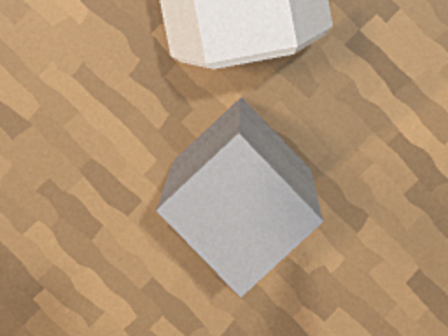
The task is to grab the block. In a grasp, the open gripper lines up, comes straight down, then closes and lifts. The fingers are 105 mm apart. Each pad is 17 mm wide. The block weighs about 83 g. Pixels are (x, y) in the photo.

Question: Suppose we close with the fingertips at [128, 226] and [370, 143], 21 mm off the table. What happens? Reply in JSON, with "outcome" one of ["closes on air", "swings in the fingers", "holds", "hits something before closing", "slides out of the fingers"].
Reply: {"outcome": "holds"}
